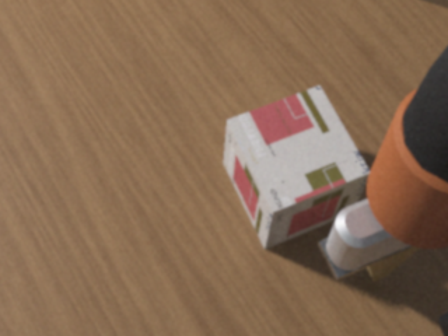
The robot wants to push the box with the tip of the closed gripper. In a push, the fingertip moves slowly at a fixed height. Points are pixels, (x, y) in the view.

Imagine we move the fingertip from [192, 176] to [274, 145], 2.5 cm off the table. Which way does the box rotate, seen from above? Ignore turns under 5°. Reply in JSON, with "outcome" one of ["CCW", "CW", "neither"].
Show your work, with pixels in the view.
In the view, it goes mostly right.
The center of mass is at [292, 167]. Projected to the push's height, it's at [290, 172].
The push's line passes above the center of mass.
Pushing right, above the center of mass, turns it clockwise.
Answer: {"outcome": "CW"}
